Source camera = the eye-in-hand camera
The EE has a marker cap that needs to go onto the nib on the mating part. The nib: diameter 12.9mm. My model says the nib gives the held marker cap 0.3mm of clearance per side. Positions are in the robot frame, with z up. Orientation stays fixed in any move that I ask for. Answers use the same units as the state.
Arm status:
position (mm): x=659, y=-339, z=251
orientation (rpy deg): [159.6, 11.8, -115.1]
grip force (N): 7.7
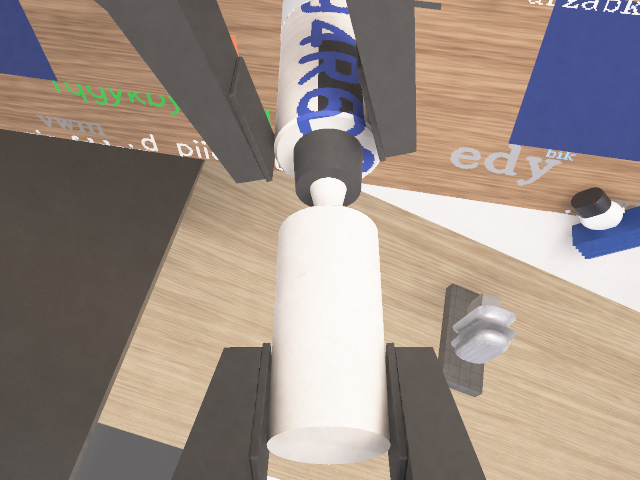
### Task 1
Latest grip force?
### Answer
7.7 N
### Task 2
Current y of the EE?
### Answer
-339
